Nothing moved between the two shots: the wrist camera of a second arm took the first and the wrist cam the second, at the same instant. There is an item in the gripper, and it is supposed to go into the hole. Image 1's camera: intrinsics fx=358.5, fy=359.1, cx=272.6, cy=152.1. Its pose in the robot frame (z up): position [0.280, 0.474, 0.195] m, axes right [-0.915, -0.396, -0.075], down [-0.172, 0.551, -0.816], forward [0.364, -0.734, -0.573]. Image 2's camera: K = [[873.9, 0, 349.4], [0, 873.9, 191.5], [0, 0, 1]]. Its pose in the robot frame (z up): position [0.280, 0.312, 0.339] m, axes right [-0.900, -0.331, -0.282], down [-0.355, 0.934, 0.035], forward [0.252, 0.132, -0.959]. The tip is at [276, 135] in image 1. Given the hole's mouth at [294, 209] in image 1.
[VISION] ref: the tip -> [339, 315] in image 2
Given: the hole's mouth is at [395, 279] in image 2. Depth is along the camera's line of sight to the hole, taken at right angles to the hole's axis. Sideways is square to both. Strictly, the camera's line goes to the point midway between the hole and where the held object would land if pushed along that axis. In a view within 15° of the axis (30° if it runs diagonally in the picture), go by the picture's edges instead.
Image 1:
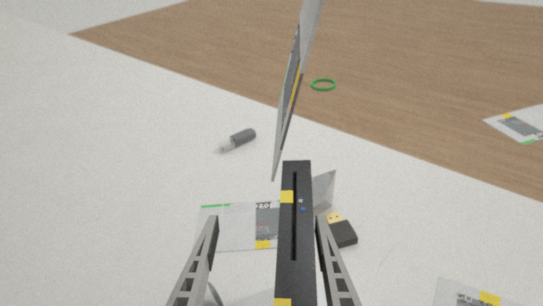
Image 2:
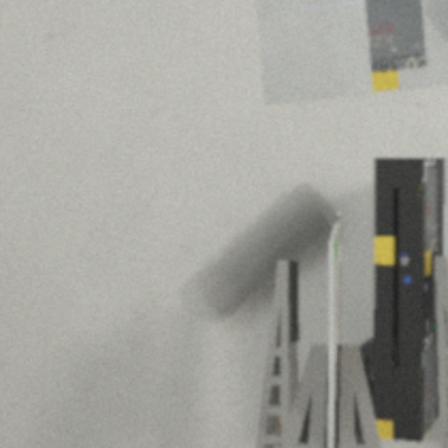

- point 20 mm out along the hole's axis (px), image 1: [292, 174]
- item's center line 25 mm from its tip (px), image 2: [337, 335]
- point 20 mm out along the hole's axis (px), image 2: [378, 288]
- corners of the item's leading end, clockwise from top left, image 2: [337, 217], [341, 217], [340, 413], [337, 413]
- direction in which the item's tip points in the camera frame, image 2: [0.00, -0.04, 1.00]
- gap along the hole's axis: 42 mm
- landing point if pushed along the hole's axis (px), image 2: [379, 292]
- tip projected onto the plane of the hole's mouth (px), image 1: [283, 216]

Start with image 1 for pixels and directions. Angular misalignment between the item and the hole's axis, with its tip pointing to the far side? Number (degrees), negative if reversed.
1

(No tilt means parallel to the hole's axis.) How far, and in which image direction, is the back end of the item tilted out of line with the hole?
16° to the right

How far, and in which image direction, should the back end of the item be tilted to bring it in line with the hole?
16° to the left

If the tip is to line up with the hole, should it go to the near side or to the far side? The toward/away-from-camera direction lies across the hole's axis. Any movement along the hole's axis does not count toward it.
far side

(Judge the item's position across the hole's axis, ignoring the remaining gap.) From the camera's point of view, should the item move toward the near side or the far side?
Toward the far side.

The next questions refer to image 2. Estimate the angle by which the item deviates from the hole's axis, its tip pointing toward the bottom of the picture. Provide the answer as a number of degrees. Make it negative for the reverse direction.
-8
